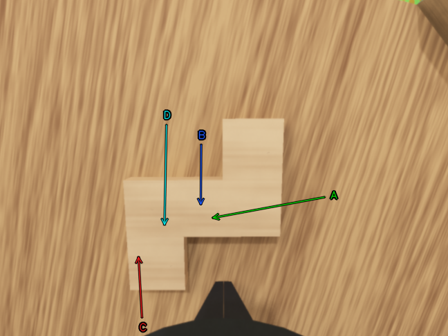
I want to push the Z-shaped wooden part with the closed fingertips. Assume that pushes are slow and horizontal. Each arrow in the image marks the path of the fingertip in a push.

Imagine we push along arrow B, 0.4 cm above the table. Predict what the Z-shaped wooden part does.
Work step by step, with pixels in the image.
The push goes from (201, 144) to (200, 204).
In the image, it goes mostly down.
The center of mass is at (203, 206).
The push's line passes through the center of mass.
Pushing down, through the center of mass, slides it with almost no turn.
Answer: It slides along with almost no turn.
